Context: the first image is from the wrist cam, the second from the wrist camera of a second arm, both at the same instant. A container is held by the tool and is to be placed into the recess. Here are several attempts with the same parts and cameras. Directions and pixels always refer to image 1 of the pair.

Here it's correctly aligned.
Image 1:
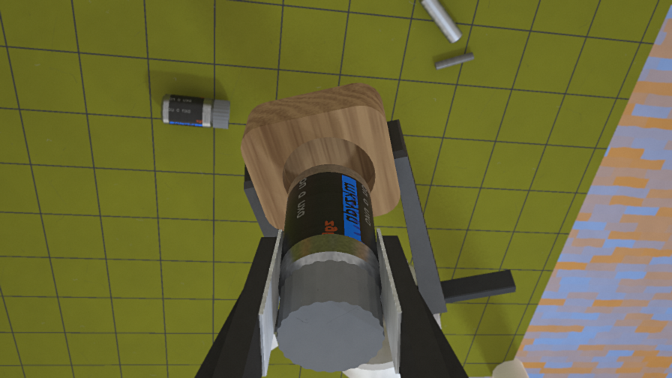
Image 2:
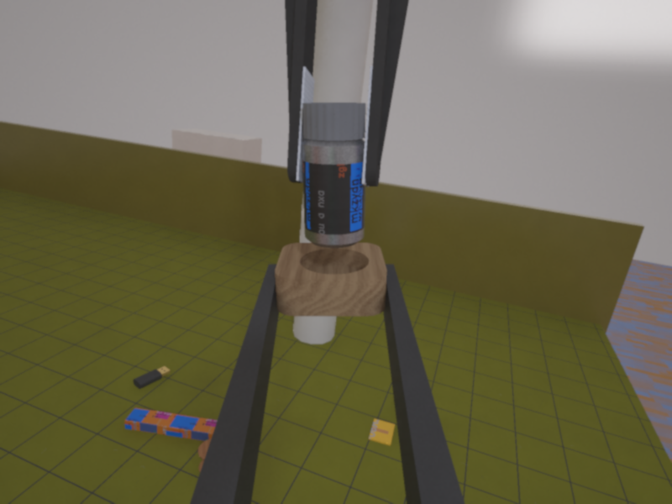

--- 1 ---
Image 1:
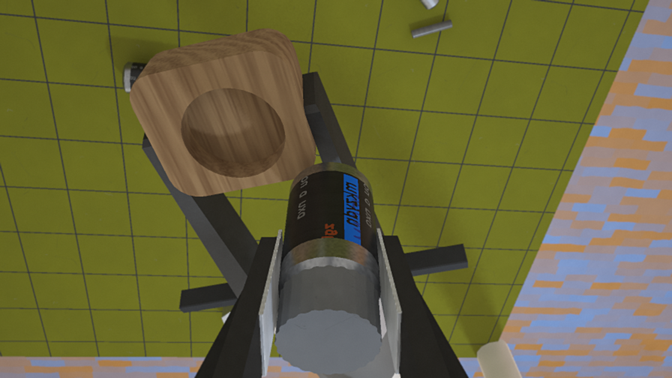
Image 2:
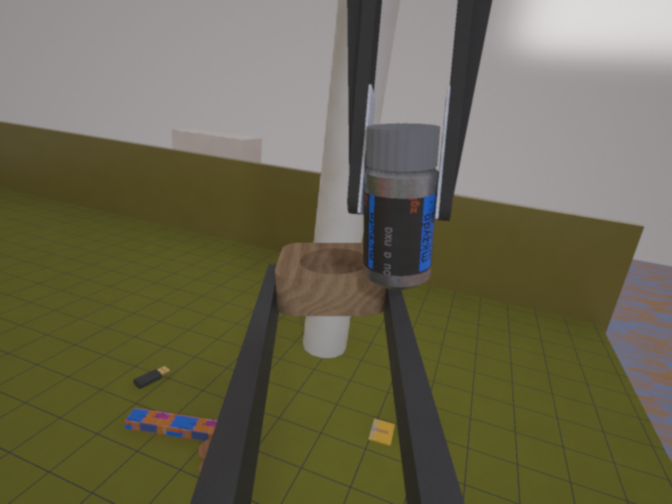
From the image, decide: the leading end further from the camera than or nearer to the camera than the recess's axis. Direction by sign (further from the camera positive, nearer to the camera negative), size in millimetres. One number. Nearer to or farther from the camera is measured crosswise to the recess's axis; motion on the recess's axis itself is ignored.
13
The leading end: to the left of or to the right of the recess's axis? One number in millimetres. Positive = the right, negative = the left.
29

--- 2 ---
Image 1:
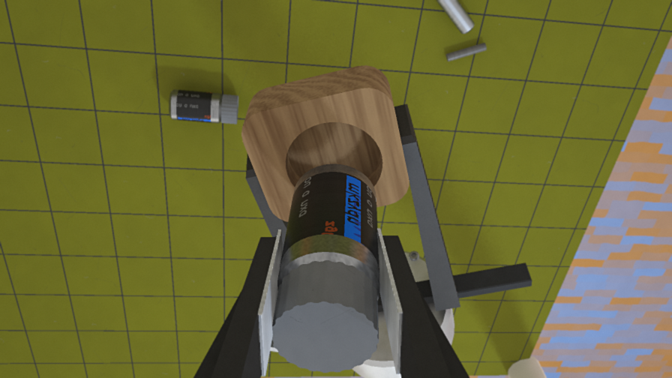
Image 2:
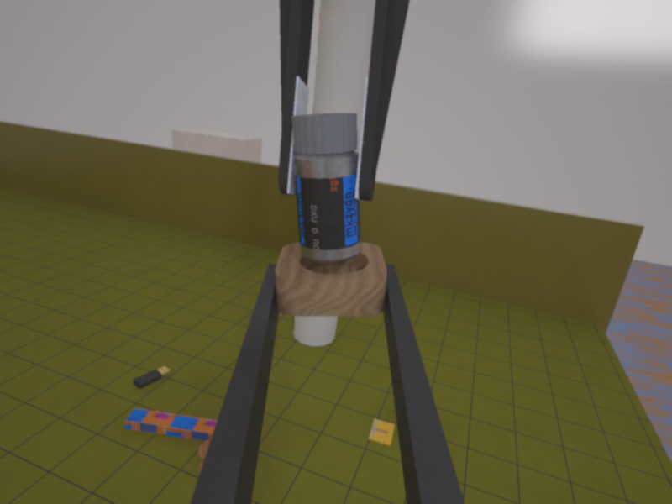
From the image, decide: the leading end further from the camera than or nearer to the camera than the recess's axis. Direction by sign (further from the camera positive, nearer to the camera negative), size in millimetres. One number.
7
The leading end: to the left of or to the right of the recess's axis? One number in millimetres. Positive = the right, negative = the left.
0

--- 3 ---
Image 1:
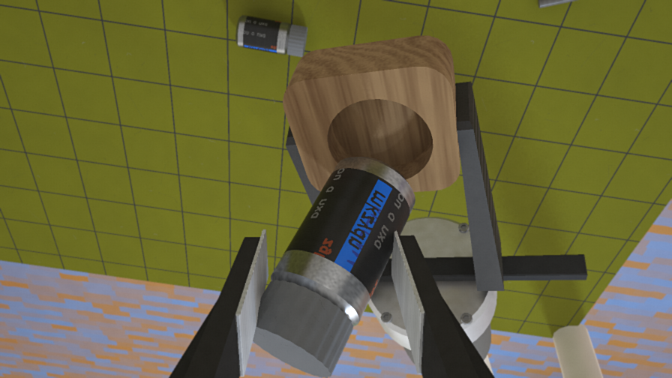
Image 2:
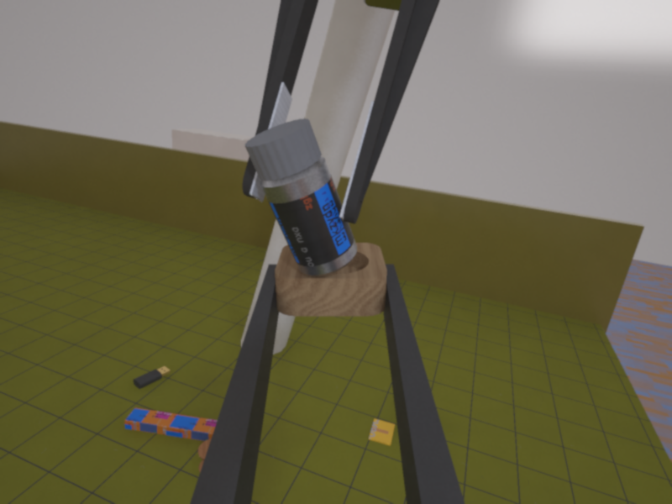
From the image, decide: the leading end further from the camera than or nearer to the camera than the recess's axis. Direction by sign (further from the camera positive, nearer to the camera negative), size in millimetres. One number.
10
